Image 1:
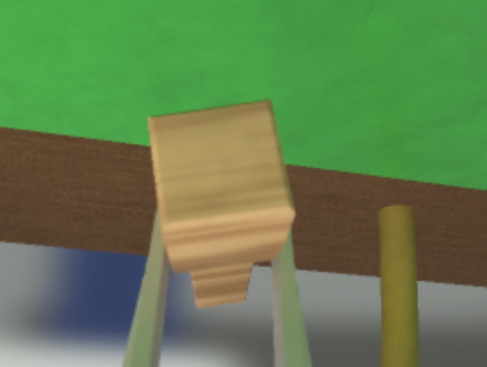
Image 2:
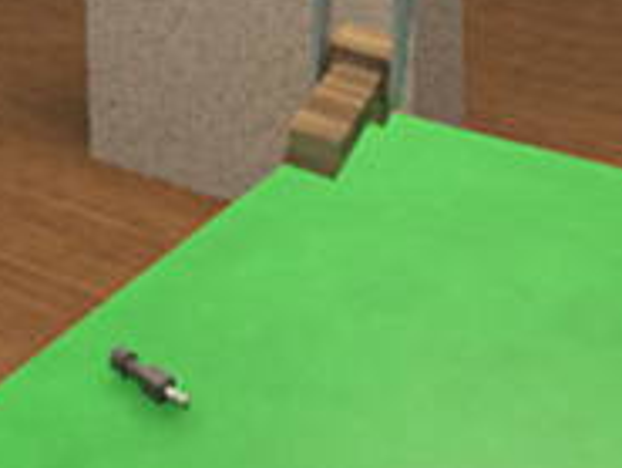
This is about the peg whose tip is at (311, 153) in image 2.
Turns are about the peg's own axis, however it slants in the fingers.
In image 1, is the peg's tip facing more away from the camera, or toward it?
away

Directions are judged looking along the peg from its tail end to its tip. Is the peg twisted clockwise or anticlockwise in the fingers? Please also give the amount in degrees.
anticlockwise, 11°

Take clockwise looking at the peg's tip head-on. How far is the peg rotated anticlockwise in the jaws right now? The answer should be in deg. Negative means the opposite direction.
-11

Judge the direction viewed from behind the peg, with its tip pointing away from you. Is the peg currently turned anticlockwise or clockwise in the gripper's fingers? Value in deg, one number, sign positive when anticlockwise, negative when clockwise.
11

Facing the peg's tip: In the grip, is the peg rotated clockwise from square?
yes
